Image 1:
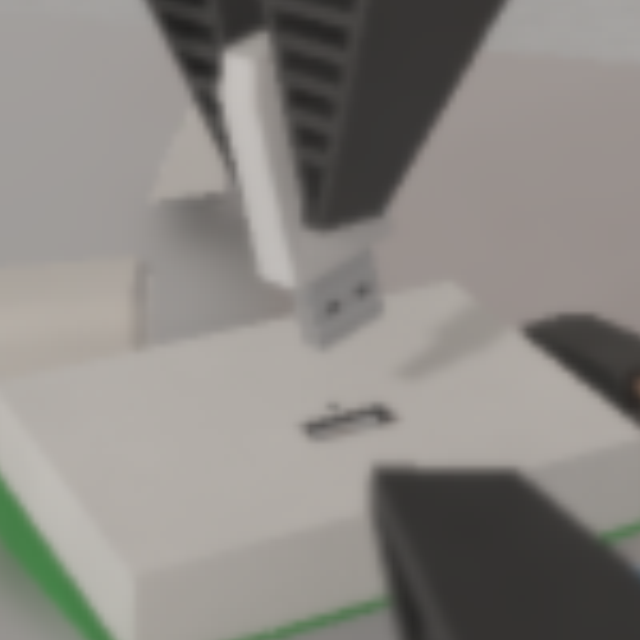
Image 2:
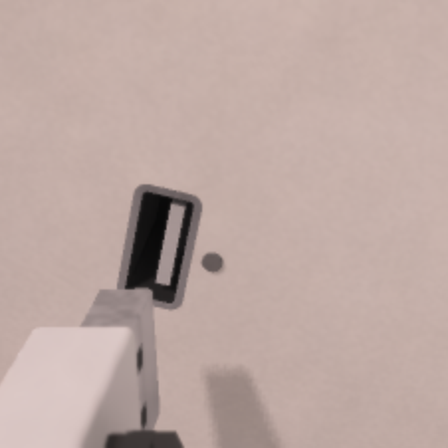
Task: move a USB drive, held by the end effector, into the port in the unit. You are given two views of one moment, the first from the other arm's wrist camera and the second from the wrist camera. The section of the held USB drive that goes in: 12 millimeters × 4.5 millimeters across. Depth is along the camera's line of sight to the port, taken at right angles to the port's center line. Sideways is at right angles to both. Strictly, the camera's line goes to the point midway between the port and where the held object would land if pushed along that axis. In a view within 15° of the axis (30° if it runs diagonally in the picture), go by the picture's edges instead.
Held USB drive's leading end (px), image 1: (344, 329)
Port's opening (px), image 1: (348, 422)
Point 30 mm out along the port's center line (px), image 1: (347, 227)
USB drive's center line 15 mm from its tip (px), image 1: (324, 236)
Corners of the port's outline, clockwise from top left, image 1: (301, 425), (380, 405), (395, 420), (316, 440)
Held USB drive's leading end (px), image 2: (130, 351)
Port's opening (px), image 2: (158, 248)
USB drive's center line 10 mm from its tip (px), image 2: (100, 419)
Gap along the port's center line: 14.0 mm
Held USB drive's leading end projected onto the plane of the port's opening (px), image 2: (170, 250)
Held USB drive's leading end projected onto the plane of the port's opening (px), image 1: (345, 419)

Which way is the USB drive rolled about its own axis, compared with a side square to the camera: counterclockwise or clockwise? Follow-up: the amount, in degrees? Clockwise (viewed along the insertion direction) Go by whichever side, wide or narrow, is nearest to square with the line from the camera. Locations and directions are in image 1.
Can't tell exactly from this view: probably between 7 degrees counterclockwise and 43 degrees counterclockwise. A closer look or another angle would help.

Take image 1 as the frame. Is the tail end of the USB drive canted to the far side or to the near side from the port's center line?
Near side

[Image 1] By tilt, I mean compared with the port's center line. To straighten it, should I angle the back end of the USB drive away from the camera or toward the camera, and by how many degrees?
Away from the camera, 5 degrees

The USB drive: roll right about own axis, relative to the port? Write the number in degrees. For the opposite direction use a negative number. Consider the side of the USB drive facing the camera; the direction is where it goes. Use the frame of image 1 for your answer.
15

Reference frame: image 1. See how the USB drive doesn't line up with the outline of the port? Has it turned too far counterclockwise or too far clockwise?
counterclockwise

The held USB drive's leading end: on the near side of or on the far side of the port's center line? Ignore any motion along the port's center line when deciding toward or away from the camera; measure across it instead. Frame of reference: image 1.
Far side

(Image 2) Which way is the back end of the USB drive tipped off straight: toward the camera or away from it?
The back end is tipped toward the camera.

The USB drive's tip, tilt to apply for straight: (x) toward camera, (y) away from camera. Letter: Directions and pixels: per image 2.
x
